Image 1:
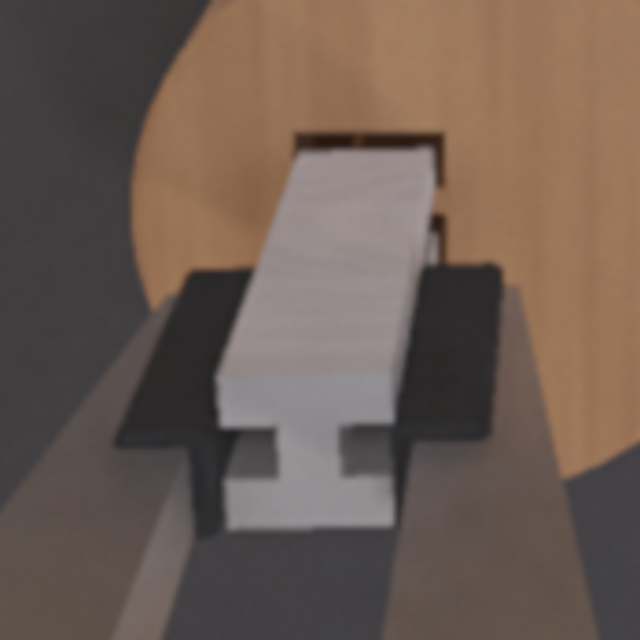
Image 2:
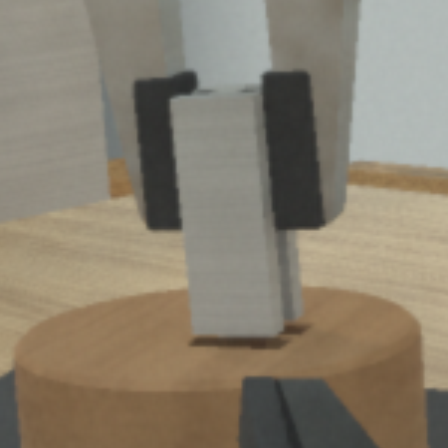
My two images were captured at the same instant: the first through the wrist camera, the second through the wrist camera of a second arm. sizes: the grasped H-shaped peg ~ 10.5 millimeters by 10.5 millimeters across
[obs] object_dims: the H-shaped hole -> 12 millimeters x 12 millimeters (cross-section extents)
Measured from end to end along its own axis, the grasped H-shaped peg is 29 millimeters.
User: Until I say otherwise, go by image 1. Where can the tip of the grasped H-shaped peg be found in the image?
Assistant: x=368, y=212
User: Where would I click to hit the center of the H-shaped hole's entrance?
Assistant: x=370, y=202
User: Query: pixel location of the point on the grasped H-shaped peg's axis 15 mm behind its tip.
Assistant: x=341, y=320
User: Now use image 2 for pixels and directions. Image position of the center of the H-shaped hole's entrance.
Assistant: x=249, y=335
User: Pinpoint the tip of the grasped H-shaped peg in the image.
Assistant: x=248, y=324
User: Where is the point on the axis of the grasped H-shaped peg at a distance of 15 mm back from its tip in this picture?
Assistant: x=237, y=205
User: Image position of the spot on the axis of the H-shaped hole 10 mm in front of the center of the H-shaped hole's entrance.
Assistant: x=243, y=255
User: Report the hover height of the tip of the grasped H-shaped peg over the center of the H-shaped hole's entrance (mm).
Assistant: 1.3
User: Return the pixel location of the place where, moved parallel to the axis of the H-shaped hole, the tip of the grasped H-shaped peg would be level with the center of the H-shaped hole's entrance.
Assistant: x=249, y=334
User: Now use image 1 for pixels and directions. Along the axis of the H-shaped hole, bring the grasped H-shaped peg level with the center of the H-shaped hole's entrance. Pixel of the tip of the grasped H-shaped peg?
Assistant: x=370, y=203
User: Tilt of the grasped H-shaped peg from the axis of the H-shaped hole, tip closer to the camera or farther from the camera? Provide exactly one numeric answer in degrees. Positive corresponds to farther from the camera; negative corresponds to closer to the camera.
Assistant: 1.2
